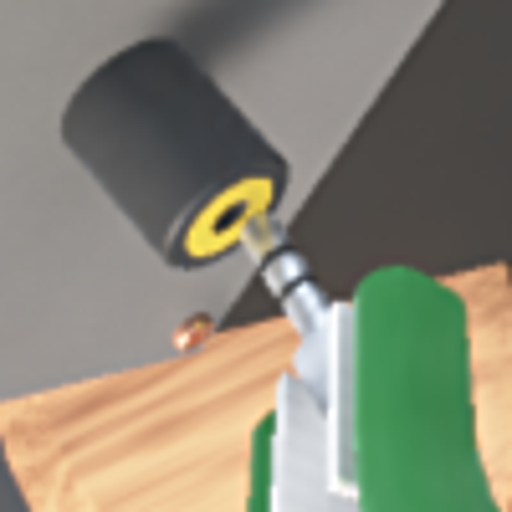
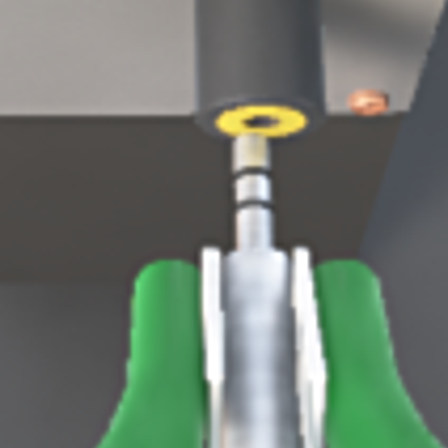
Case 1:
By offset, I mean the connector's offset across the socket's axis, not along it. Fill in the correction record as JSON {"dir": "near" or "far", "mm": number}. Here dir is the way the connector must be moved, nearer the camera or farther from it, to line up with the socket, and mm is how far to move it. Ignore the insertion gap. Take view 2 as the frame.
{"dir": "near", "mm": 4}
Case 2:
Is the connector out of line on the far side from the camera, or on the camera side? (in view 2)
On the far side from the camera, 4 mm.
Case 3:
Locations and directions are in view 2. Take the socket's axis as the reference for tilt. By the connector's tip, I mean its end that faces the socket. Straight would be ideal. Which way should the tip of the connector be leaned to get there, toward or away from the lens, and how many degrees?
Toward the lens, 13.1°
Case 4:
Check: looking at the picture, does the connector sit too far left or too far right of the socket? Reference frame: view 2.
Too far left
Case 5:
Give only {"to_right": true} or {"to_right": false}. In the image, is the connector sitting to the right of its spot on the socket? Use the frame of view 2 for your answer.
{"to_right": false}
